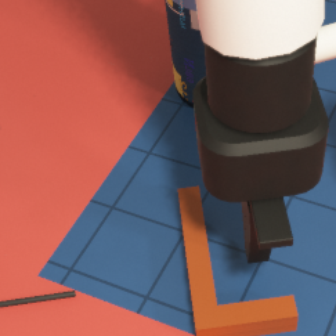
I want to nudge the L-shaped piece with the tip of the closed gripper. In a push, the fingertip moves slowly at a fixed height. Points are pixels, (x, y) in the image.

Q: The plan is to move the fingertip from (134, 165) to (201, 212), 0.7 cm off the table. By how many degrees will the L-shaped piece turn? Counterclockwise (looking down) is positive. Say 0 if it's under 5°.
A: -10
